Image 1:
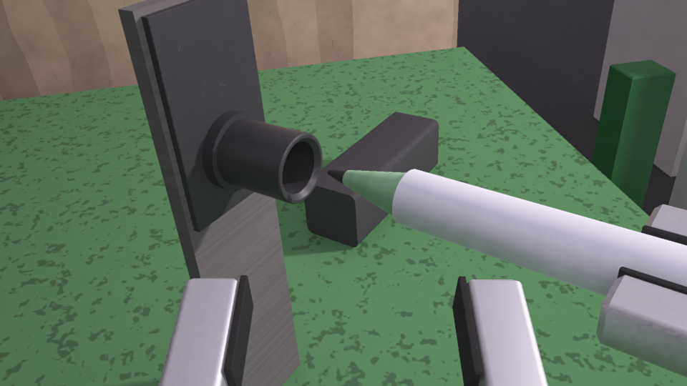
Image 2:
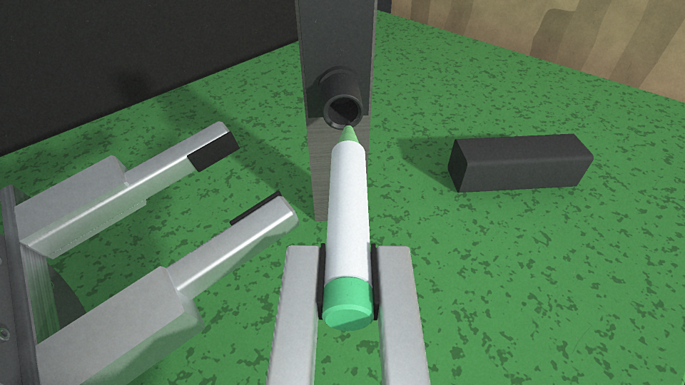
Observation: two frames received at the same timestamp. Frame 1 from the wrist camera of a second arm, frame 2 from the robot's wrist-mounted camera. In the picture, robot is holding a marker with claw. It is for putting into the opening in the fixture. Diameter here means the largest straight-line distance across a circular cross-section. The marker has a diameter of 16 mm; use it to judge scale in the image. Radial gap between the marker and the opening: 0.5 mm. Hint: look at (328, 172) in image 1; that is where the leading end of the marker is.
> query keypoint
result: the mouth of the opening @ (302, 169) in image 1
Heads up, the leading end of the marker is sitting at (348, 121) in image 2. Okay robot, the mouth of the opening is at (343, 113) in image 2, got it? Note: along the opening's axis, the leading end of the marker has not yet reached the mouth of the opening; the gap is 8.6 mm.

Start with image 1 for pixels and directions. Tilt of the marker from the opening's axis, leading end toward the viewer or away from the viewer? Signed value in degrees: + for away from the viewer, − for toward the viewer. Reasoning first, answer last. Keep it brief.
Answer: If it were straight, the marker would be seen about 59° from end-on
It's seen about 54° from end-on
Its back end leans 59 - 54 = 5° toward the viewer, so its leading end points away from the viewer
=> 5
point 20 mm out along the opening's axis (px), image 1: (357, 184)
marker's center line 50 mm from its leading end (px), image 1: (479, 219)
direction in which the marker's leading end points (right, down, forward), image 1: [-0.79, -0.26, 0.56]
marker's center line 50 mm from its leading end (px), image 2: (348, 185)
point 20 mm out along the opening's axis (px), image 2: (345, 134)
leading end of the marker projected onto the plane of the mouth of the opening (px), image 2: (347, 113)
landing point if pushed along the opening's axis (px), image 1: (306, 165)
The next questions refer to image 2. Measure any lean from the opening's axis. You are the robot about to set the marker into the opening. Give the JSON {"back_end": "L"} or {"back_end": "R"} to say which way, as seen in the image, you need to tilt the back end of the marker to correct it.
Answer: {"back_end": "R"}
